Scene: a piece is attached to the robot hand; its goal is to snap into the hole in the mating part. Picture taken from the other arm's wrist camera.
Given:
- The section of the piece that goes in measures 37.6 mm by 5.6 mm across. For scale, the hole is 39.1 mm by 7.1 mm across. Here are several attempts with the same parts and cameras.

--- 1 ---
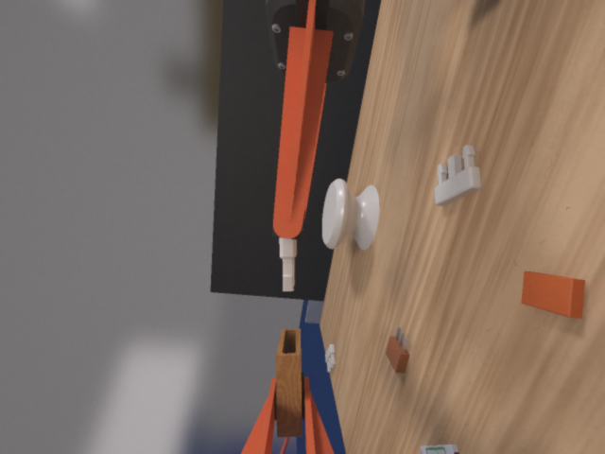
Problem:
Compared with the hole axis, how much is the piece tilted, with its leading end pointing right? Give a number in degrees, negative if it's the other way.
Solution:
0.1
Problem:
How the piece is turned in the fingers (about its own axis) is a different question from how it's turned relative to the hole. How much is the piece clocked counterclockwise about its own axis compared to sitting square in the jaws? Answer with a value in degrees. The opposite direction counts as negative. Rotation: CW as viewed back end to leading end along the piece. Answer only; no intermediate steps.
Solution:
1.4
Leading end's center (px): [289, 286]
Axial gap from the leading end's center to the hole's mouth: 31.5 mm

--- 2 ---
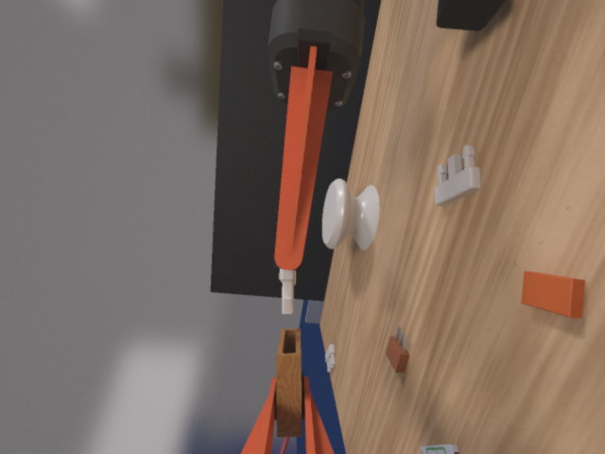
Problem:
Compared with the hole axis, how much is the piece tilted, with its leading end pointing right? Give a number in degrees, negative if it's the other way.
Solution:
-0.9
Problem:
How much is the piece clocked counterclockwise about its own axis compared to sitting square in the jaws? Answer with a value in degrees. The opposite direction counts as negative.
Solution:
0.0
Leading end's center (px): [288, 313]
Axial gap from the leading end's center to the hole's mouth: 15.3 mm

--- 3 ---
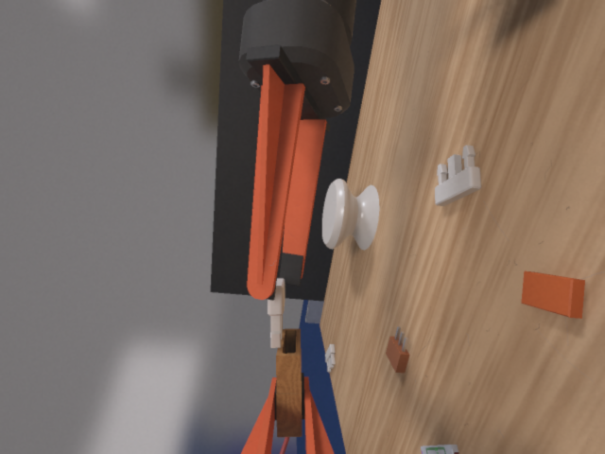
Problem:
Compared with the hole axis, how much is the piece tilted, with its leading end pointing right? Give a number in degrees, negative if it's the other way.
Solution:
-0.2
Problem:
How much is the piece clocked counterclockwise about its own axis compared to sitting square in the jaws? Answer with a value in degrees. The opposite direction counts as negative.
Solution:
20.9
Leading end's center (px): [277, 338]
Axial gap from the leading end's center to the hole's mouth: 0.6 mm

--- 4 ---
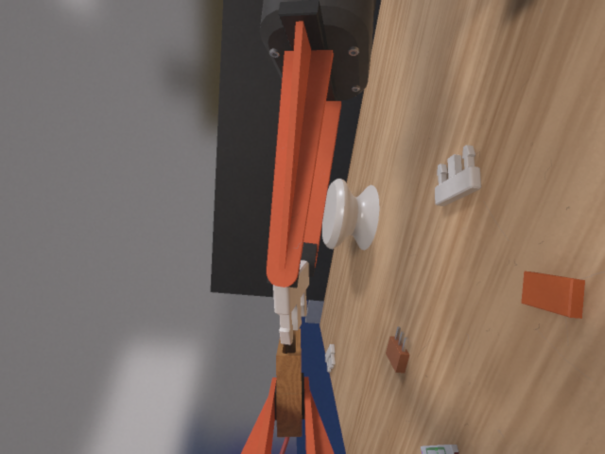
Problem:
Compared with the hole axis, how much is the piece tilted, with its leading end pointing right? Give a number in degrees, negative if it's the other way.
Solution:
1.6
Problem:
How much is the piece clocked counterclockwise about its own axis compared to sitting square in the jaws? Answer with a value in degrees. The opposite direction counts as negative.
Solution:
-2.4
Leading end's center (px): [294, 327]
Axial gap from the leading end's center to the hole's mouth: 9.6 mm

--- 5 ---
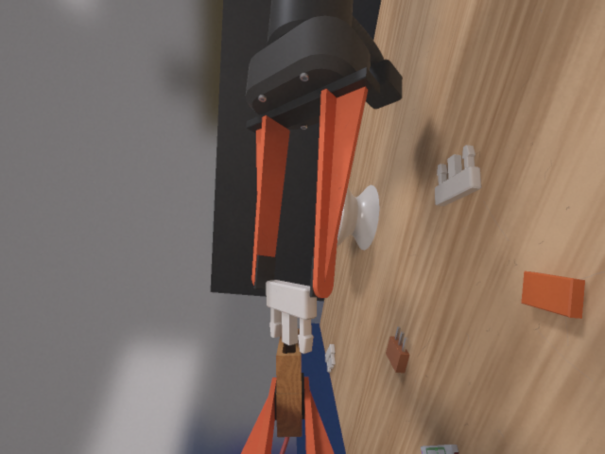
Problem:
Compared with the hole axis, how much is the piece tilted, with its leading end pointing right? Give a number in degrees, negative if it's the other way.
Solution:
0.0
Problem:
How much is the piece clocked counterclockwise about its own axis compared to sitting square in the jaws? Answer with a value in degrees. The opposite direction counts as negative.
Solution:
-13.7
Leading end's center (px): [289, 343]
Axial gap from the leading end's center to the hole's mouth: 0.6 mm

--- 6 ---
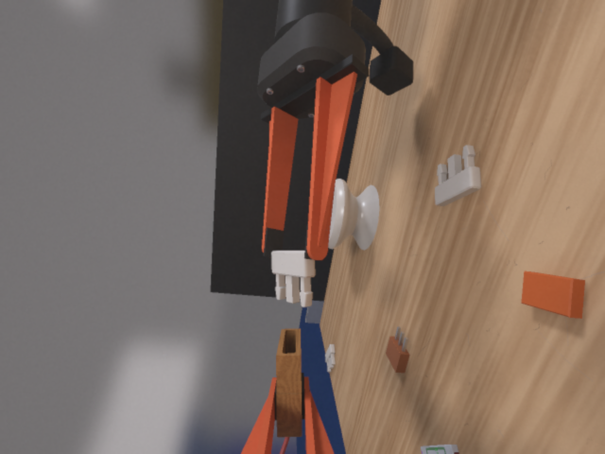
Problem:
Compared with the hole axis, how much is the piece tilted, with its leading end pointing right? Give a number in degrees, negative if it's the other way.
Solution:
1.4
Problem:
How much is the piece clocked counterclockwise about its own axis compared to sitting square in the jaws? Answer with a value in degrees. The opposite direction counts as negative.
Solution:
-6.2
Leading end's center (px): [293, 302]
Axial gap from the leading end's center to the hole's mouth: 18.8 mm

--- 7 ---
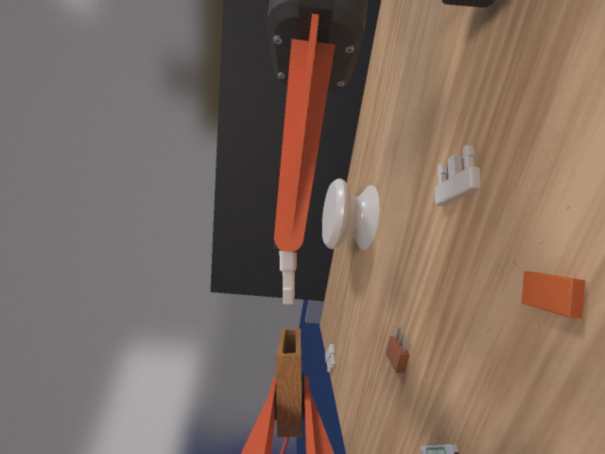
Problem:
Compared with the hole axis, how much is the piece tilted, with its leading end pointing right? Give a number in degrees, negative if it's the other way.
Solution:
0.0
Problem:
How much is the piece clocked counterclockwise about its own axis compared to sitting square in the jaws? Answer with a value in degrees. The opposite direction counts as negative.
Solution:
0.0
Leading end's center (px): [289, 297]
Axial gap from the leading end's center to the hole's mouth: 24.7 mm

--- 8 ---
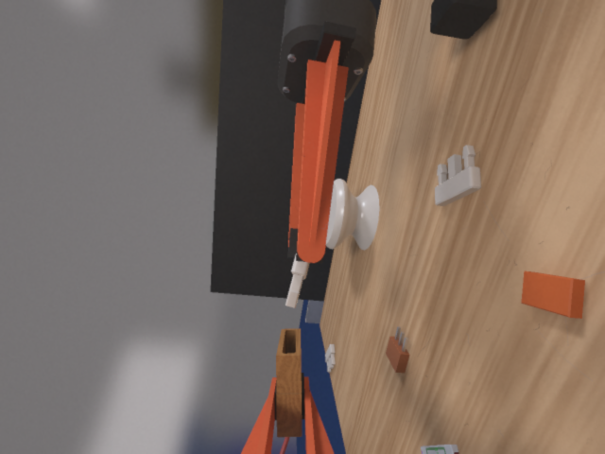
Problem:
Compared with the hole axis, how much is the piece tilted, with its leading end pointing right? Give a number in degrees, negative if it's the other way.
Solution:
-15.7
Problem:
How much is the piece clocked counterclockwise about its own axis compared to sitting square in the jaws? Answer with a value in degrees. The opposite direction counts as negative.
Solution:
-10.8
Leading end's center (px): [291, 305]
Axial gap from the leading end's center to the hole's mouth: 19.8 mm
